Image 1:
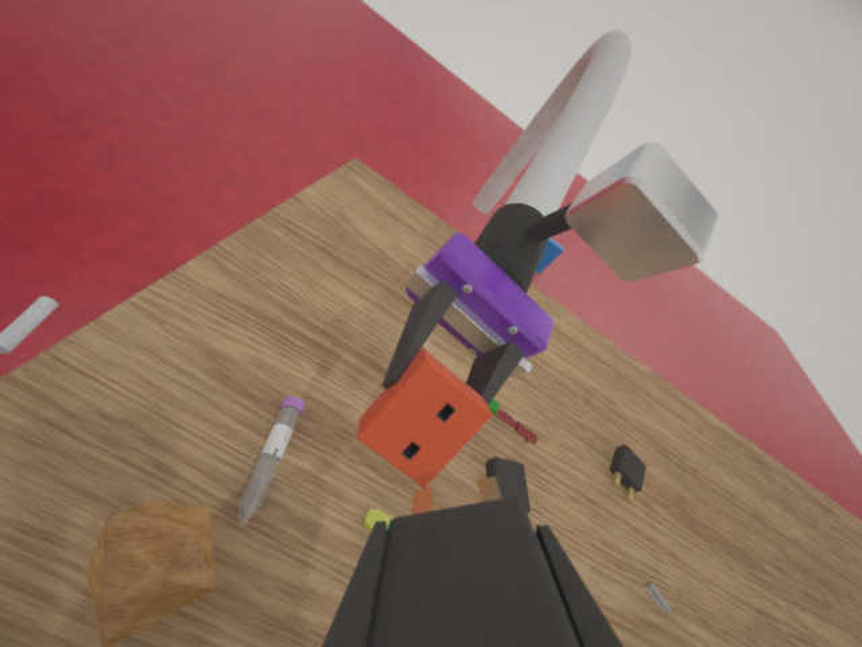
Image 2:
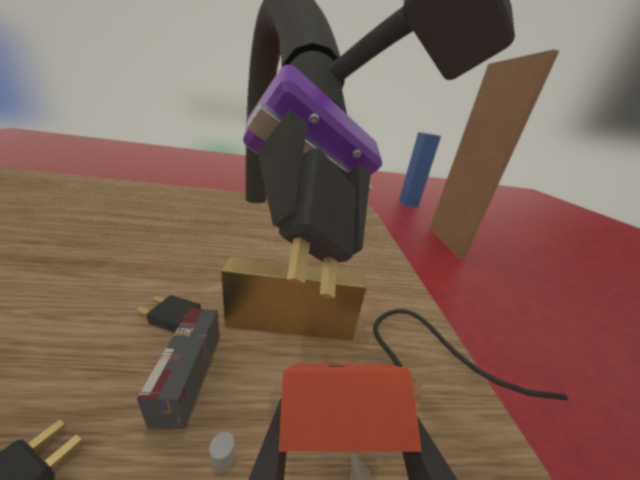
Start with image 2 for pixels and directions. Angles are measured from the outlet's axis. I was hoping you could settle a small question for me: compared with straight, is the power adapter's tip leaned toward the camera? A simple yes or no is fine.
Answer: Yes
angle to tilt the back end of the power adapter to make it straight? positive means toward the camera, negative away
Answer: +3°
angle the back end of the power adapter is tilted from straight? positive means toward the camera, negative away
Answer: -3°
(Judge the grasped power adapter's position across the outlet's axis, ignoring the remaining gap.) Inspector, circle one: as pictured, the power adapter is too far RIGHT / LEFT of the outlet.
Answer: Left
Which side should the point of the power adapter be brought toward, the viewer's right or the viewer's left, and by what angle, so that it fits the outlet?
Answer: The viewer's right, 6°
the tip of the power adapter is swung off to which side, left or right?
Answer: left
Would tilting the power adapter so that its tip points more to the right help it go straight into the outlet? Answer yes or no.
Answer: yes
